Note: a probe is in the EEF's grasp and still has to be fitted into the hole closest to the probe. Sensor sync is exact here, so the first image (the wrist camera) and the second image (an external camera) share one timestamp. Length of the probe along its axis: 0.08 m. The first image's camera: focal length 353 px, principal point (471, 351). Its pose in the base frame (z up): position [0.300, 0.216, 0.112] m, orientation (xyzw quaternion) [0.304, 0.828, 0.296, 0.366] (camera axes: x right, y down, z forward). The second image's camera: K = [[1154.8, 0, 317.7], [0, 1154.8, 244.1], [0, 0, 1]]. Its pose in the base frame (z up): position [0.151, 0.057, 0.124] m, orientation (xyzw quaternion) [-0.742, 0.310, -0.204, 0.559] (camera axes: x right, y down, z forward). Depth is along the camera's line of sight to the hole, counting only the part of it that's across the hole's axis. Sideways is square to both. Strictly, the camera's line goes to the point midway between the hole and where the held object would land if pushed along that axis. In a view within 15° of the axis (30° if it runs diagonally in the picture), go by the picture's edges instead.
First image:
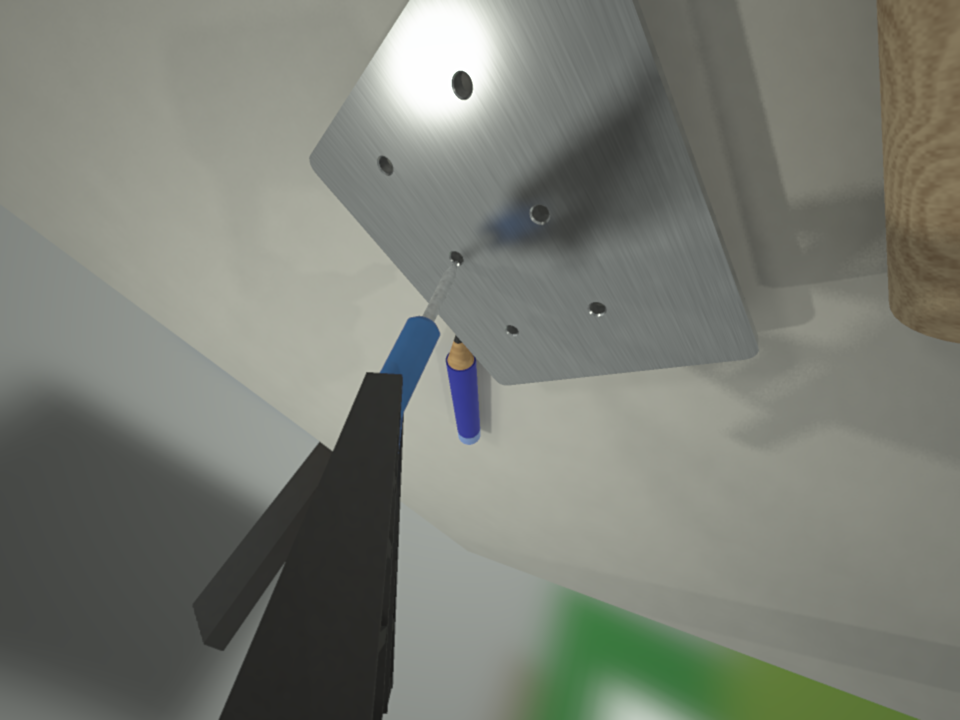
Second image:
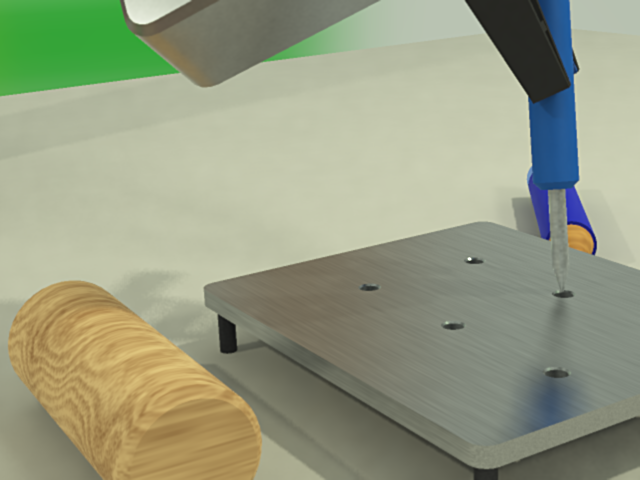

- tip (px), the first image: (456, 261)
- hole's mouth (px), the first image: (456, 258)
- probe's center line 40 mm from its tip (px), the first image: (410, 355)
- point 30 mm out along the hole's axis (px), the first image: (413, 312)
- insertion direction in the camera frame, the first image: [0.43, -0.71, 0.56]
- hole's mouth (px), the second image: (563, 294)
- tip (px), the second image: (562, 291)
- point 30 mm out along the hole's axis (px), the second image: (565, 184)
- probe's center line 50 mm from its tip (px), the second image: (551, 103)
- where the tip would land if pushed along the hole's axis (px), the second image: (562, 292)
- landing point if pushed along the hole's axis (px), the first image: (457, 261)
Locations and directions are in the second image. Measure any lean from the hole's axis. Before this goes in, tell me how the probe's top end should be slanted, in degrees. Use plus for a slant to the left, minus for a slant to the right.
-4°
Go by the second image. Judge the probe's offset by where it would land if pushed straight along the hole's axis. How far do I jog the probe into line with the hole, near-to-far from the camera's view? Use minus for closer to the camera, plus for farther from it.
-1 mm
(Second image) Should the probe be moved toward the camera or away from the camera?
toward the camera
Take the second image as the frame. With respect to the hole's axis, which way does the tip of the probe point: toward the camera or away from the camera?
toward
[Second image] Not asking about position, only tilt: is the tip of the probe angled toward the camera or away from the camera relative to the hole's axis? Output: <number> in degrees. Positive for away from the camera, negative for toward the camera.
-13
